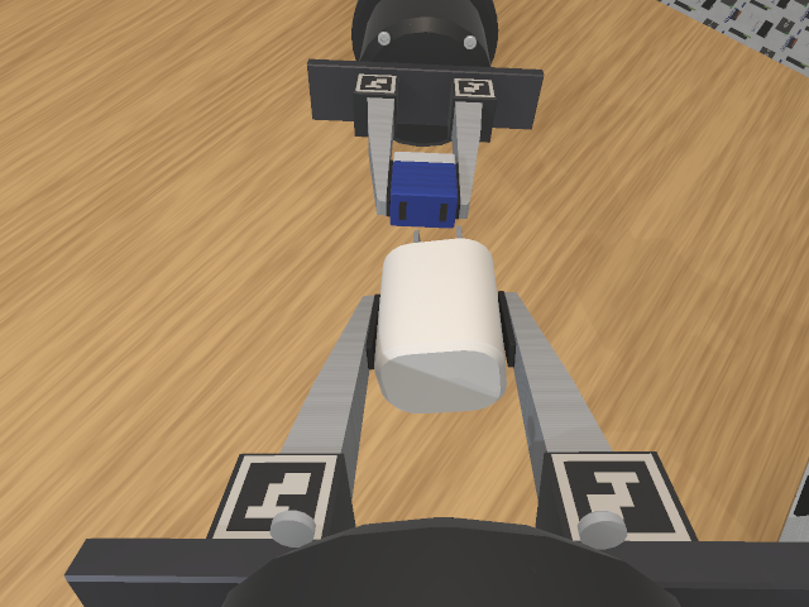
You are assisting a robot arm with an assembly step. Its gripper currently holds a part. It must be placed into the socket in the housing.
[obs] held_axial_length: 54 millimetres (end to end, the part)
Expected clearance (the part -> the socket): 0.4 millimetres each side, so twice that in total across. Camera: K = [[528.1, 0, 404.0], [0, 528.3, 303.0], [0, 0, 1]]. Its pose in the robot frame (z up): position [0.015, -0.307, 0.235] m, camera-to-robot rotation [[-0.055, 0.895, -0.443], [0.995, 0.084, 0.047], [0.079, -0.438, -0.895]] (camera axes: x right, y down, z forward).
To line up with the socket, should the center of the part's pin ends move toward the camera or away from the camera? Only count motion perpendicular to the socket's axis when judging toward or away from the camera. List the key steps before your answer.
Tip at (438, 235), socket at (423, 211)
Gap along the axis ≈ 8.3 mm
Pushed straight in, it lands at (438, 218)
Its miss has a component of 6.6 px away from the camera
Scale that way ≈ 2.58 px/mm
Offset = 6.6 / 2.58 = 2.6 mm
=> Toward

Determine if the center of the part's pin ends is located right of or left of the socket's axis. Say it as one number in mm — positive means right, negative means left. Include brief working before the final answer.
Tip at (438, 235), socket at (423, 211)
Gap along the axis ≈ 8.3 mm
Pushed straight in, it lands at (438, 218)
Its miss has a component of 14.9 px right
Scale that way ≈ 3.21 px/mm
Offset = 14.9 / 3.21 = 4.6 mm
=> 4.6

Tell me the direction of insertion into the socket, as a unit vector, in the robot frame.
[-0.96, 0.00, -0.29]

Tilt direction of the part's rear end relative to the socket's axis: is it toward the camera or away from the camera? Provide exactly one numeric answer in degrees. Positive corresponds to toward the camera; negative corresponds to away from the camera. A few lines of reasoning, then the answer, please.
If it were straight, the part would be seen about 40° from end-on
It's seen about 39° from end-on
Its rear end leans 40 - 39 = 1° toward the camera, so its tip points away from the camera
=> 1

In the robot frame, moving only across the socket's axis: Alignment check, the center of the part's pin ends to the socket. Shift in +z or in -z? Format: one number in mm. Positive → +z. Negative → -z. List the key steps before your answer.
Move right ≈ -4.7 mm, along [-0.04, 0.99, 0.13]
Move away from the camera ≈ -2.5 mm, along [0.29, 0.13, -0.95]
z: -4.7 × 0.13 + -2.5 × -0.95 = 1.8 mm
=> 1.8

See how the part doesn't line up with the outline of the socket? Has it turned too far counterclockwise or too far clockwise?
counterclockwise

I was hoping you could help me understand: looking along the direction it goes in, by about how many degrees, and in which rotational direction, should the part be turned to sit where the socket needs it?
11° clockwise

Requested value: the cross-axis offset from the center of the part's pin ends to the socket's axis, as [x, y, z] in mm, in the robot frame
[-0.5, -5.0, 1.8]

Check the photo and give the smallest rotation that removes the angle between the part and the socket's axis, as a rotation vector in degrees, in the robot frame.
[0, 1, 0]

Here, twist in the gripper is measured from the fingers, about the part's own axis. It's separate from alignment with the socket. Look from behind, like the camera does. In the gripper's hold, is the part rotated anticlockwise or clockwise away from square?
It's rotated anticlockwise by 6 degrees.

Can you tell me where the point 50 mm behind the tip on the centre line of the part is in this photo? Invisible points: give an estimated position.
(441, 369)

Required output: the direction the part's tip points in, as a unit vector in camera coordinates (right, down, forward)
[0.03, -0.72, 0.69]

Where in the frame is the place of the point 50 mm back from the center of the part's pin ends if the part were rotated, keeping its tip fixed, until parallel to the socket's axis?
(441, 370)

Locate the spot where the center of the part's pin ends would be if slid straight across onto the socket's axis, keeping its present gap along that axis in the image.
(422, 229)
